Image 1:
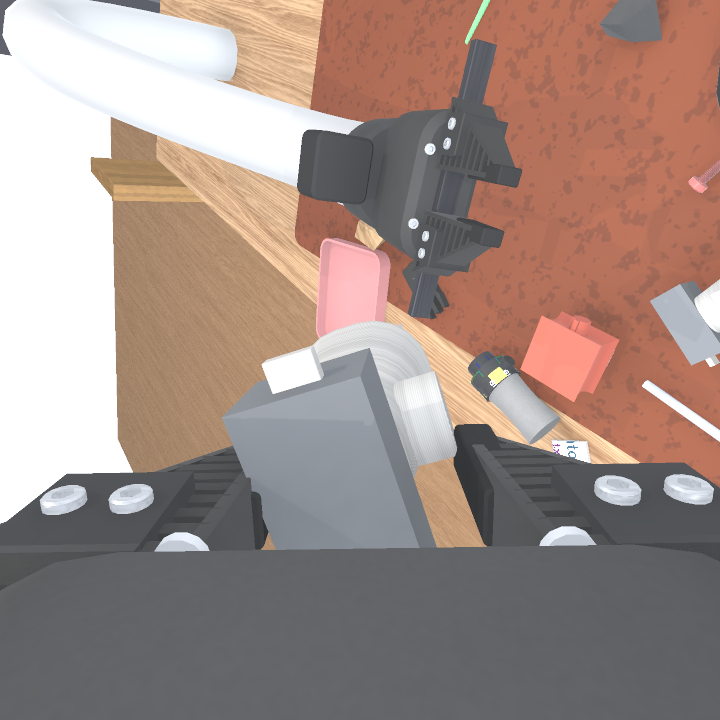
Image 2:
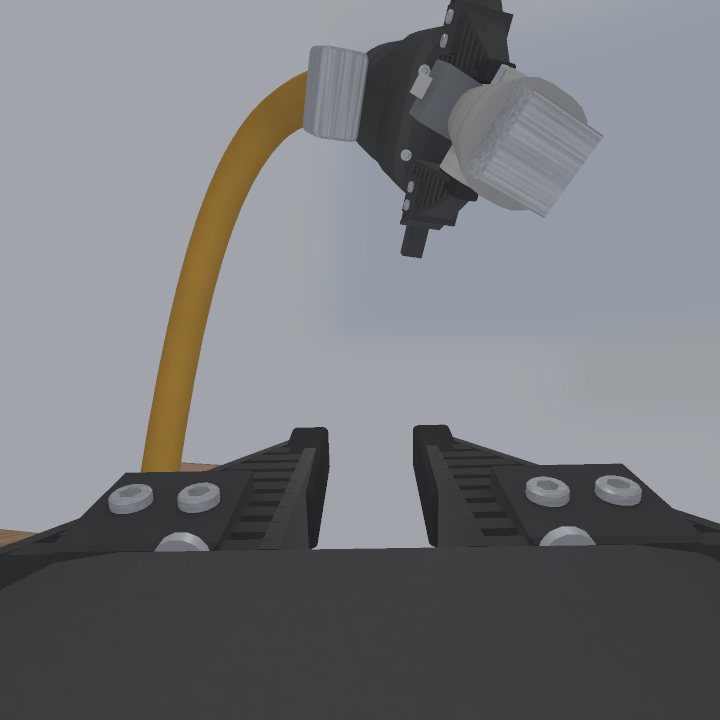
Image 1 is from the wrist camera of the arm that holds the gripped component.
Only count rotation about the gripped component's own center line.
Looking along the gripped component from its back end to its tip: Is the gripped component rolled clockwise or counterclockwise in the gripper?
counterclockwise

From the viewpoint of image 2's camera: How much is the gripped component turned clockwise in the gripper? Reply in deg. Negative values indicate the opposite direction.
17.0

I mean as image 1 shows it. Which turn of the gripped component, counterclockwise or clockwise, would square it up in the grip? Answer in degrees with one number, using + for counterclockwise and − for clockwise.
-17.0

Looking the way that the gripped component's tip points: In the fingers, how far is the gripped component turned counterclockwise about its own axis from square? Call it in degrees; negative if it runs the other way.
17.0

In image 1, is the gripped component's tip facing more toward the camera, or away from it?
away
